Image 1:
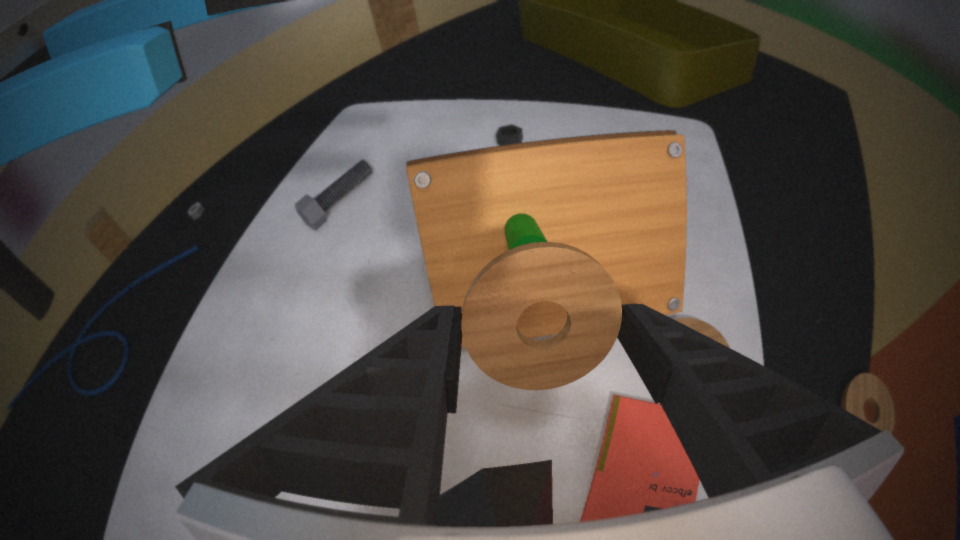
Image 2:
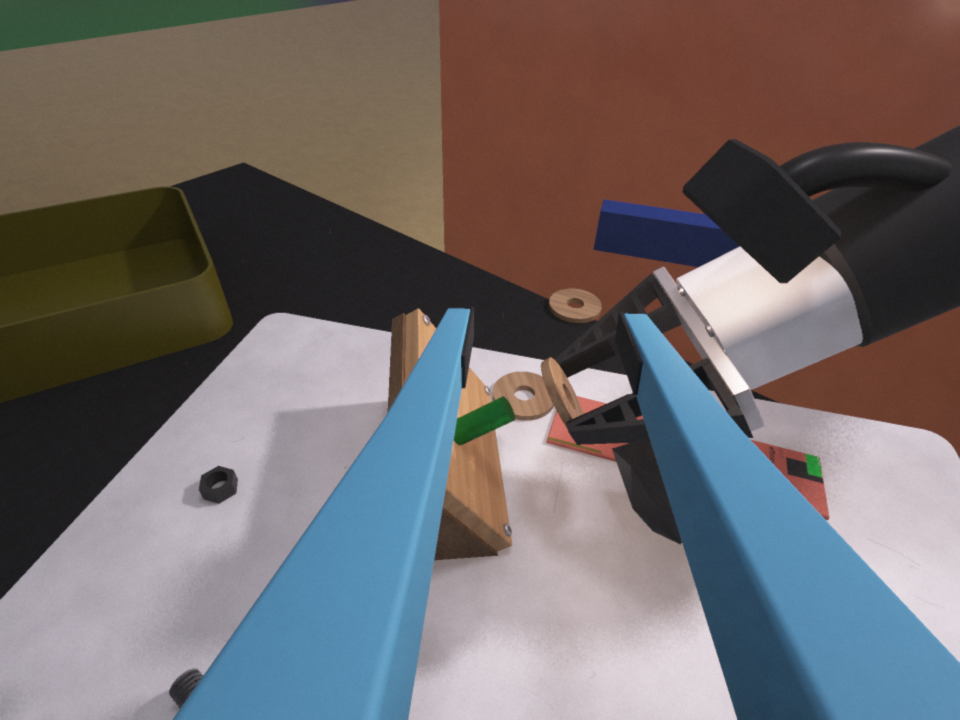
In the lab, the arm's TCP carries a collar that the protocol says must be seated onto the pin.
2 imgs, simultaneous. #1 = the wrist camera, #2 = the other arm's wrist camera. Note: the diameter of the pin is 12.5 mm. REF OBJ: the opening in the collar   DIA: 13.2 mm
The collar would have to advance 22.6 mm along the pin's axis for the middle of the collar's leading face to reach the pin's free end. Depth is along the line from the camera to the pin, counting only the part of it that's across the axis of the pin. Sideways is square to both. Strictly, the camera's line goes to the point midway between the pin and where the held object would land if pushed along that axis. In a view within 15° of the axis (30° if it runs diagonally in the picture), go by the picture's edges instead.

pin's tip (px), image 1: (531, 255)
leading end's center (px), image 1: (541, 317)
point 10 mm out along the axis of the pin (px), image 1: (535, 266)
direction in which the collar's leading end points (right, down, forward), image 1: [0.00, -0.36, 0.93]
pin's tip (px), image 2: (508, 408)
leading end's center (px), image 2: (560, 400)
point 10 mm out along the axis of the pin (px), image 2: (527, 399)
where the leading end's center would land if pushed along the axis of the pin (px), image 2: (517, 420)
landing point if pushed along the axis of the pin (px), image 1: (530, 282)

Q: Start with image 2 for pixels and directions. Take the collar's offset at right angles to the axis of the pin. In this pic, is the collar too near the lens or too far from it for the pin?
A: Too far

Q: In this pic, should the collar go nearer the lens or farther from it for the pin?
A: Nearer

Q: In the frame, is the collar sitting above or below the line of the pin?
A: Below

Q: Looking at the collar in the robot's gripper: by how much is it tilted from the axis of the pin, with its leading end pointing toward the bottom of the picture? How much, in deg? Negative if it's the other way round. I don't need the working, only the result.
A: 0.0

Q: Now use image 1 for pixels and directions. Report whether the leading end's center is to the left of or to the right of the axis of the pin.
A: left

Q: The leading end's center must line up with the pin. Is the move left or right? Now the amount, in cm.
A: right, 0.3 cm
